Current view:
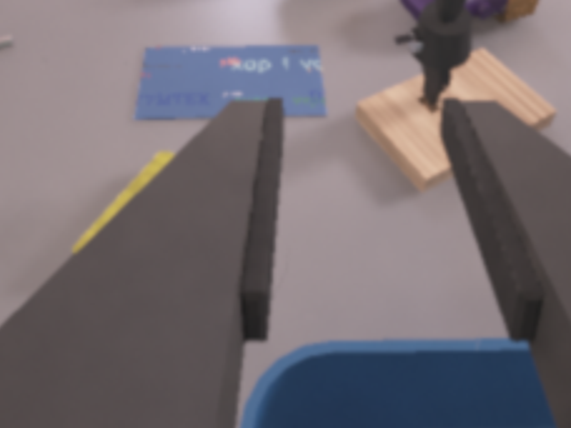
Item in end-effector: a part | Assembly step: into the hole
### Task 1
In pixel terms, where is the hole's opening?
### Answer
(428, 103)
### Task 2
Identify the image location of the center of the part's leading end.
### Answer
(429, 97)
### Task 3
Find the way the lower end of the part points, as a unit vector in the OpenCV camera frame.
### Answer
[0.01, 0.64, 0.77]
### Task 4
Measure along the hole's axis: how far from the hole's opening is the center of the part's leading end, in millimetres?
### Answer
1.6 mm
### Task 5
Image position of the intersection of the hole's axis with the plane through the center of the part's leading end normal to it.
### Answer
(429, 100)
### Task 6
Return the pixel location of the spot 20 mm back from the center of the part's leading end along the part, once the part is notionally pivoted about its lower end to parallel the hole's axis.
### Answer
(439, 59)
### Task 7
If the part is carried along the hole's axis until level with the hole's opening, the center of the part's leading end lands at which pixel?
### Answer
(429, 100)
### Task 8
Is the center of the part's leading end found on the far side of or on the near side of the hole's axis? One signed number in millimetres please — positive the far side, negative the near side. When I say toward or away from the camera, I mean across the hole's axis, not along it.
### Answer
1.7
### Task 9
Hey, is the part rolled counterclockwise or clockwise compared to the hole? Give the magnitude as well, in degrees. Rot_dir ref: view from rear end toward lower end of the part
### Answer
Hard to tell from this view: probably between 30° clockwise and 11° counterclockwise. I'd look again from closer, or from another side.
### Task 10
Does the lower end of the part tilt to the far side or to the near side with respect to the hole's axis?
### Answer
Far side
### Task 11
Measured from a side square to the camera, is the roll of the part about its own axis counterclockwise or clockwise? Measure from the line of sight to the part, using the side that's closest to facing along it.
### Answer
Counterclockwise
